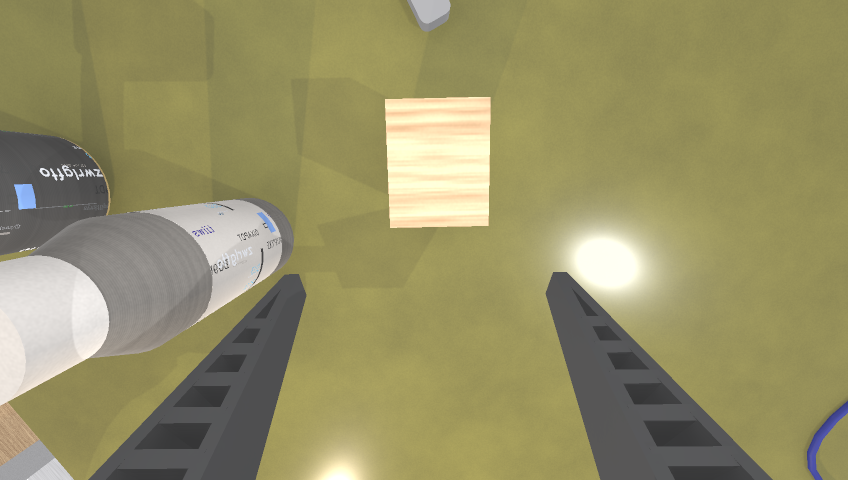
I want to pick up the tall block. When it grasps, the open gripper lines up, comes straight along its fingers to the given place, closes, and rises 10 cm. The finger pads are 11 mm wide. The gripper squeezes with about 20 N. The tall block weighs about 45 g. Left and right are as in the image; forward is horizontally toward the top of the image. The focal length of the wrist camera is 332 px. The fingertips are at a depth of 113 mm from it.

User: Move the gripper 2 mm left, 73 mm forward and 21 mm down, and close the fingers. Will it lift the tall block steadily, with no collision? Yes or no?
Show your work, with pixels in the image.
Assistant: Open fingertips: (304, 73) and (537, 70)
Their height above the table: 44 mm
Way in: clear.
The fingers overlap it by 48 mm from their tips.
Width at the pads: 28 mm
Once gripped, the pads press on it head-on.
Weight: about 45 g
Center of mass: (434, 168)
The pads can hold that.
Answer: Yes

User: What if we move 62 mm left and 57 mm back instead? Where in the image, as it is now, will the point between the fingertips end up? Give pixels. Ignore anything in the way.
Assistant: (259, 429)

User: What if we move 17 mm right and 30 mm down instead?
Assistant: (464, 261)

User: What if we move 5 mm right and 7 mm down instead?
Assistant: (439, 278)
